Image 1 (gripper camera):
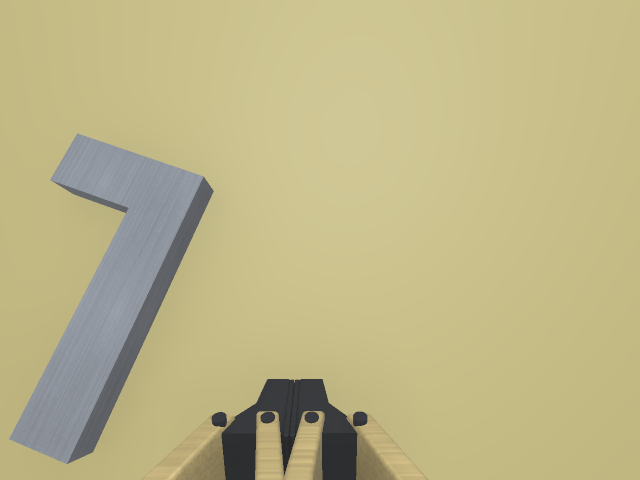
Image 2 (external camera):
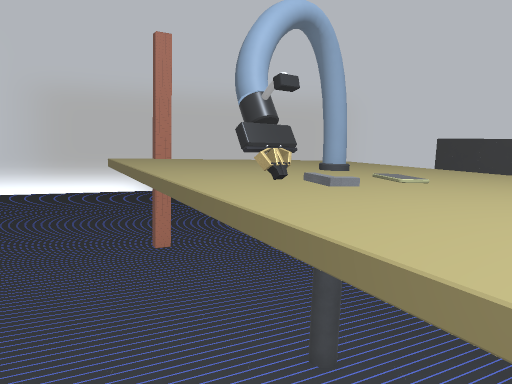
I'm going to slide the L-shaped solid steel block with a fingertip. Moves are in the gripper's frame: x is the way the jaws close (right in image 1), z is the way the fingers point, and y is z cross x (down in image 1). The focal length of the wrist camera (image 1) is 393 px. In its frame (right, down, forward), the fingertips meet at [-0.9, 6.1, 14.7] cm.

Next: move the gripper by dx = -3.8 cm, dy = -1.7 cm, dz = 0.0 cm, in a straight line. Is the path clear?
Yes.

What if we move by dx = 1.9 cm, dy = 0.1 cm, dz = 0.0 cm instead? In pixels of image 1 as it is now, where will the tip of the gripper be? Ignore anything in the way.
[346, 404]

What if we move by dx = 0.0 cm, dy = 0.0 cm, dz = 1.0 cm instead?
[296, 385]

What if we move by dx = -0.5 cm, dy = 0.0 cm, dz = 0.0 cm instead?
[281, 402]
